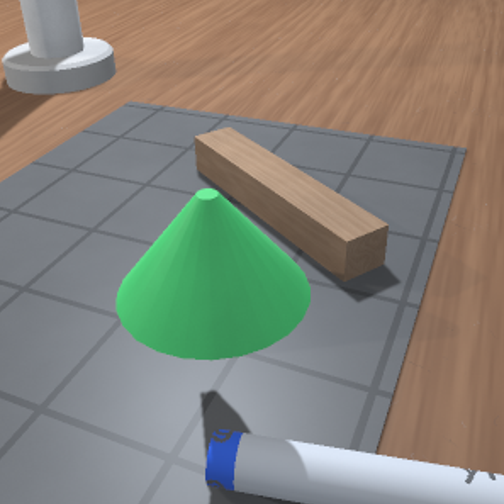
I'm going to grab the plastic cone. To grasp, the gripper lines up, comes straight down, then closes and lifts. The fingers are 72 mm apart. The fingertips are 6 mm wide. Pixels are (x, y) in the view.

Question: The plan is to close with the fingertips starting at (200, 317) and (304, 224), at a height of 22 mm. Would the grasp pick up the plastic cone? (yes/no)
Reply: no
